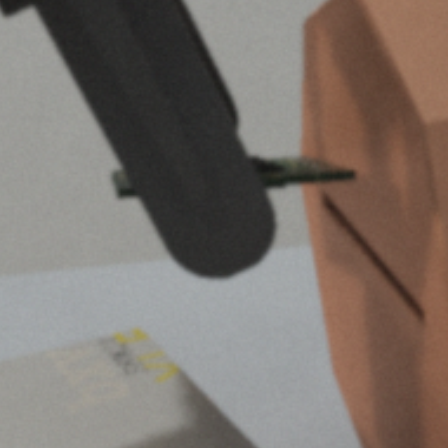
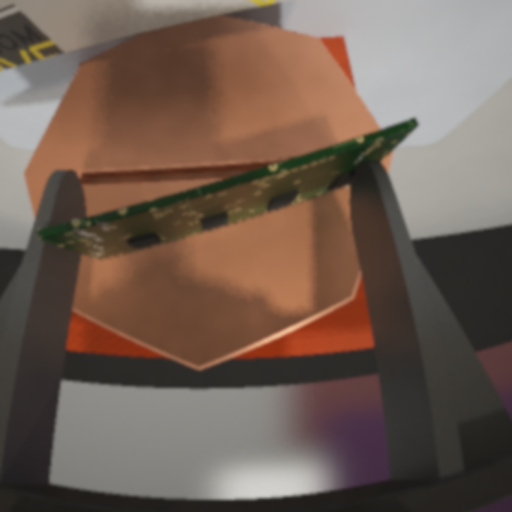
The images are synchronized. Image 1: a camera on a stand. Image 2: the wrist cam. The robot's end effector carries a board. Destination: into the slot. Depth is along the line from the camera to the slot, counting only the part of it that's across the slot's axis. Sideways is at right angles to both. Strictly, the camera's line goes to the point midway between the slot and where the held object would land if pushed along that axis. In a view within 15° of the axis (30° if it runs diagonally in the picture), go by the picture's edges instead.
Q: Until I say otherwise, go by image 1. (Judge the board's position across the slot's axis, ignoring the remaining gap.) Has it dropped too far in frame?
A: No

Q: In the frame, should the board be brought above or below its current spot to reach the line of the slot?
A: Below

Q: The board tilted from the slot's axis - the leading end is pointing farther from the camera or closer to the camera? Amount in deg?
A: Closer, 5°

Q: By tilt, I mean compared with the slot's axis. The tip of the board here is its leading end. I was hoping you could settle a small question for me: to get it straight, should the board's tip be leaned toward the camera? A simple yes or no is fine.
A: No

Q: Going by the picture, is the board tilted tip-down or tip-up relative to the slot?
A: tip-down

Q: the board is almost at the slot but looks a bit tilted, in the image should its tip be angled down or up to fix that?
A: its tip should be angled up.

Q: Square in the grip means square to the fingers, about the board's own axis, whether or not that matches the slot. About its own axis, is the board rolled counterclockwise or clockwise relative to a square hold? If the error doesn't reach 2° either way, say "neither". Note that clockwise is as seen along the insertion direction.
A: Counterclockwise

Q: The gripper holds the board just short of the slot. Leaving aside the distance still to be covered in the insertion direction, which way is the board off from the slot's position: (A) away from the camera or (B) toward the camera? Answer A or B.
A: A

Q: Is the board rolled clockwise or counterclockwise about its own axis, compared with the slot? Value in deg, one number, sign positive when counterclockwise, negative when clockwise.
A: 15
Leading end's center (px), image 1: (329, 166)
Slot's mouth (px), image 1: (368, 254)
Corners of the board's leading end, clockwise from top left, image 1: (307, 155), (354, 169), (355, 179), (308, 164)
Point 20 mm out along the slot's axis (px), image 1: (255, 272)
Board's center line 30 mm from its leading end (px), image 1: (155, 180)
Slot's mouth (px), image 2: (198, 171)
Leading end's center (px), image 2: (232, 221)
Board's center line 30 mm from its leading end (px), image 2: (237, 190)
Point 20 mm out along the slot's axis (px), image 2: (183, 141)
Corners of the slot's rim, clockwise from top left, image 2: (80, 171), (326, 155), (328, 168), (79, 183)
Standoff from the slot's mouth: 3.7 mm
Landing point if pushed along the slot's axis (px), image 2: (233, 224)
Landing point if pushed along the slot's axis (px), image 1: (349, 163)

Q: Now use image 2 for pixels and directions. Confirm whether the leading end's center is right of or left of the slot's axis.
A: Right

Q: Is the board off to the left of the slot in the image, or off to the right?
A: It's off to the right.
